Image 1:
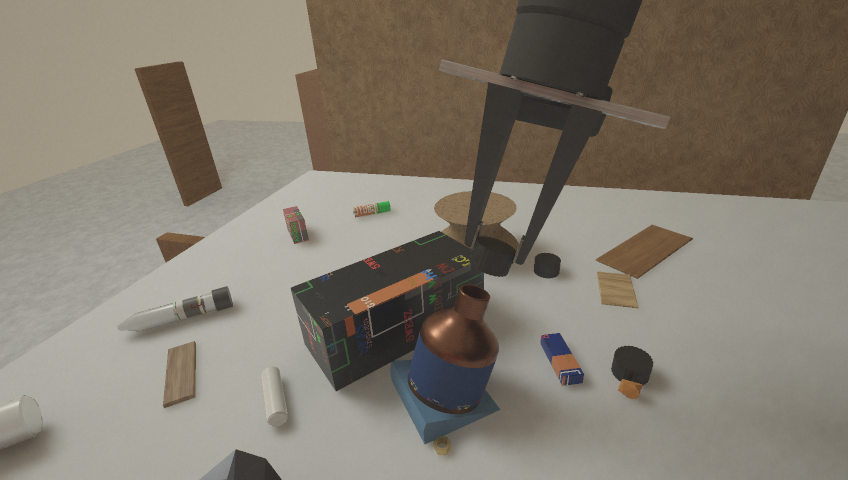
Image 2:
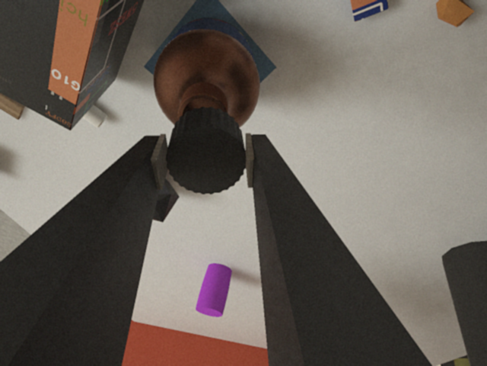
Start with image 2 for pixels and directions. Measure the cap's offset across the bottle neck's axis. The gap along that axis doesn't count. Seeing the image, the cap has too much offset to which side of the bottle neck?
The right

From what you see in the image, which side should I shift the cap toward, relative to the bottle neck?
The left

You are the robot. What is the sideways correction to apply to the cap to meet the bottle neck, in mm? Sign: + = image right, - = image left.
-3 mm

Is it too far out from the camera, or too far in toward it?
Too far in toward the camera, 1 mm.
